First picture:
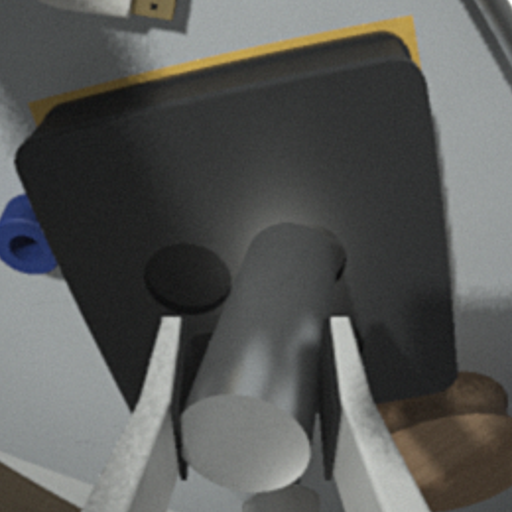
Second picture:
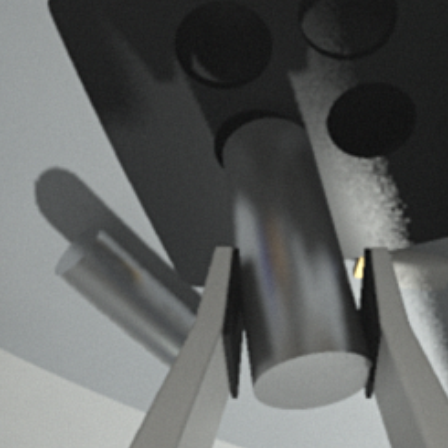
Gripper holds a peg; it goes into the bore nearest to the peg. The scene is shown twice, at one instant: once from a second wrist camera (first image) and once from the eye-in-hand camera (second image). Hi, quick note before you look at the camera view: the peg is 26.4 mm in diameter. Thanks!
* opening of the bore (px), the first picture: (300, 261)
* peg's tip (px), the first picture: (291, 264)
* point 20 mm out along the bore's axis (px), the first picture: (301, 304)
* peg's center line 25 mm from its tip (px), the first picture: (278, 310)
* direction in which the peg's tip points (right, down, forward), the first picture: [0.17, -0.38, 0.91]
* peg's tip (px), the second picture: (267, 153)
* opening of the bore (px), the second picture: (258, 147)
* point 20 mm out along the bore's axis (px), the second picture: (257, 190)
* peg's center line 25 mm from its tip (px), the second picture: (279, 215)
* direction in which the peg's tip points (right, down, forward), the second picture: [-0.17, -0.64, 0.75]
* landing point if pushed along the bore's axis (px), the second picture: (267, 148)
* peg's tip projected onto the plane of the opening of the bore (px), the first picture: (291, 259)

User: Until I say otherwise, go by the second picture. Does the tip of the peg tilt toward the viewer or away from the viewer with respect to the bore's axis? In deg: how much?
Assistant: 6.0° toward

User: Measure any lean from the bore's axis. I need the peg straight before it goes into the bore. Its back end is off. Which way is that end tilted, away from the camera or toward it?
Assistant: Away from the camera.

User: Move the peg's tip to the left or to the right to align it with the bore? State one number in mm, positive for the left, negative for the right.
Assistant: 2.7

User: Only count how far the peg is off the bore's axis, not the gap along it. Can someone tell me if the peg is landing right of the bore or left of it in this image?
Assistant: It's landing right of it.

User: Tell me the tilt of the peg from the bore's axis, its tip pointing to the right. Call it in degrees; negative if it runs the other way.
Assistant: -7.5

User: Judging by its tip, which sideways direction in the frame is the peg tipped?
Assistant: Left

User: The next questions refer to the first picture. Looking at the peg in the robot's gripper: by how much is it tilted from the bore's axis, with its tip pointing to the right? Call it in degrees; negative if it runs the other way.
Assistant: 7.0

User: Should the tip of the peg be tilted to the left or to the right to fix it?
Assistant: The tip should be tilted to the left.
